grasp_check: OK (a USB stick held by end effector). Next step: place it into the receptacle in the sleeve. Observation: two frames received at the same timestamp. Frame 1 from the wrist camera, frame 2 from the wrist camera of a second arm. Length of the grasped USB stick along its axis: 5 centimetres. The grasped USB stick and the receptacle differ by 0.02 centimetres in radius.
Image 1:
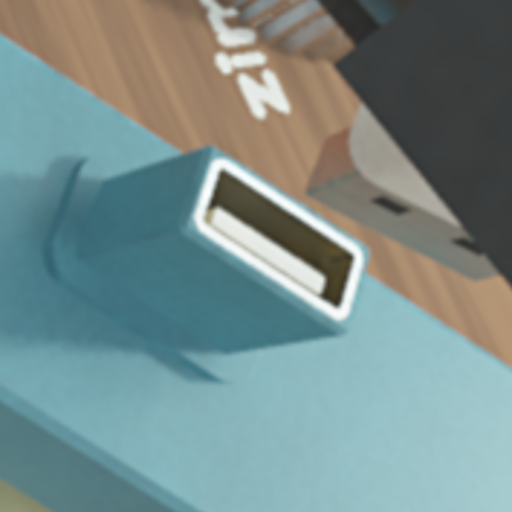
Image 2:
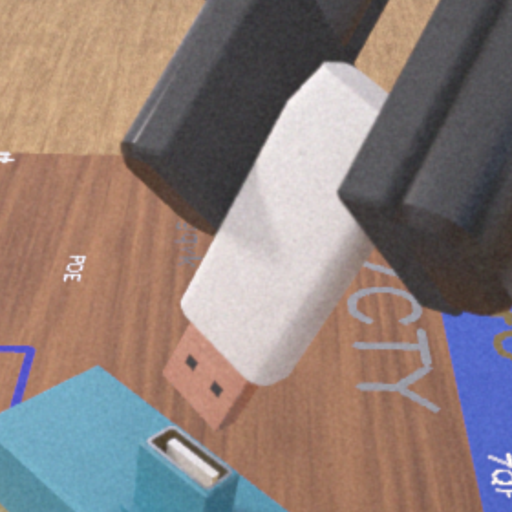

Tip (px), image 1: (399,209)
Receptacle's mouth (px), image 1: (279,238)
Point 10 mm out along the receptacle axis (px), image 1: (381,213)
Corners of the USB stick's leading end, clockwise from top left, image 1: (325,135), (498,222), (476,284), (301,195)
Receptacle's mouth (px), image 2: (189,456)
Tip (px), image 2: (198,398)
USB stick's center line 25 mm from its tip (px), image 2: (276,268)
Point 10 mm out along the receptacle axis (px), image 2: (196,406)
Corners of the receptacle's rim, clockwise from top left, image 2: (149,441), (172,427), (229,472), (207,487)
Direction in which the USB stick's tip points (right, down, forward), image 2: [-0.44, 0.72, 0.55]
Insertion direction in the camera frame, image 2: [-0.15, 0.81, 0.56]
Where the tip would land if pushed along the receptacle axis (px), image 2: (189,456)
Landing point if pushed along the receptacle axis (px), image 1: (279,238)
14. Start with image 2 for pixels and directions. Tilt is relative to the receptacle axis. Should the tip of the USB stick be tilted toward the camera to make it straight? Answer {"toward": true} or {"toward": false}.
{"toward": true}
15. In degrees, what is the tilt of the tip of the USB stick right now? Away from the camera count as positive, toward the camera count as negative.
+2°
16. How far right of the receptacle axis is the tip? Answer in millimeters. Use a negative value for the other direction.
0
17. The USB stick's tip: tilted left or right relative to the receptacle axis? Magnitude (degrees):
17 degrees left
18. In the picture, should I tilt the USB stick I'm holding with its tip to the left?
No
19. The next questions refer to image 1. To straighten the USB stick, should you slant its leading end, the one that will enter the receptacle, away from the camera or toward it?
toward
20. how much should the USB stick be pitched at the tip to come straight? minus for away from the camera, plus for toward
+17°
